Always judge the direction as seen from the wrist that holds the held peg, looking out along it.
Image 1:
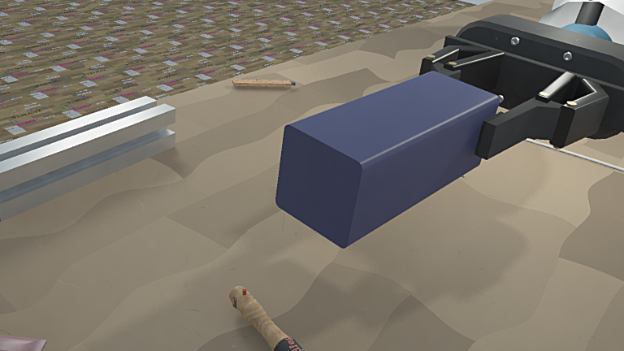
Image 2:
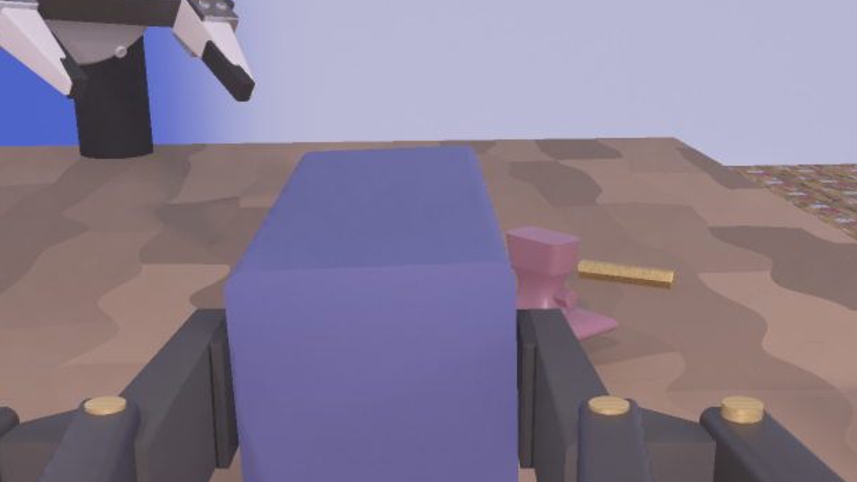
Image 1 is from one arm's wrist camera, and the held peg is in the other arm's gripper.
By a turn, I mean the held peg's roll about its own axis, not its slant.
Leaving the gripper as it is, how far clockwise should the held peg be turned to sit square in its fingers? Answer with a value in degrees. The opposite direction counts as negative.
2

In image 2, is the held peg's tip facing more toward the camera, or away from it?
away

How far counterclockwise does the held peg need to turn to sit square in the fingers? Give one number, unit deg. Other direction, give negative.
-2
